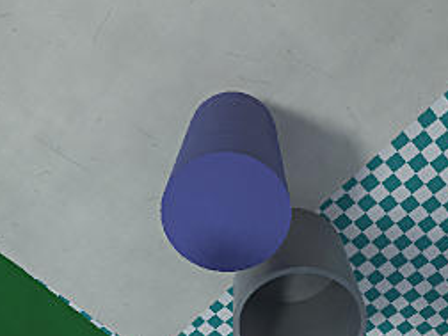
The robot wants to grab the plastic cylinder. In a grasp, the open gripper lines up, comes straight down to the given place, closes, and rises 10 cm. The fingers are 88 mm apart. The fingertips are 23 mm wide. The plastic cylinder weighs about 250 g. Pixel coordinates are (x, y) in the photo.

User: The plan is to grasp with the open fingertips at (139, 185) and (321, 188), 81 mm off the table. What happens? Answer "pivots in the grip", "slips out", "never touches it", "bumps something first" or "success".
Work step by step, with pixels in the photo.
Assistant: Way in: clear.
The fingers overlap it by 38 mm from their tips.
Width at the pads: 54 mm
Once gripped, the pads press on it head-on.
Weight: about 250 g
Center of mass: (229, 168), 2 mm horizontally from the middle of where it's gripped
The pads can hold that.
Answer: success
